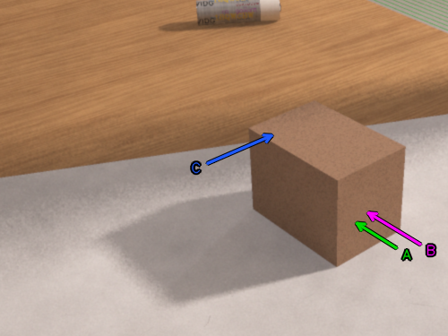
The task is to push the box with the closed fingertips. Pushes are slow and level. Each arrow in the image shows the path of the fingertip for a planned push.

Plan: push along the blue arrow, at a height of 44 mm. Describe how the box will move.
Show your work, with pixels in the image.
The push goes from [207, 163] to [271, 135].
In the image, it goes mostly right.
The center of mass is at [324, 179]. Projected to the push's height, it's at [325, 148].
The push's line passes above the center of mass.
Pushing right, above the center of mass, turns it clockwise.
Answer: It slides, and turns clockwise by about 30° (seen from above).
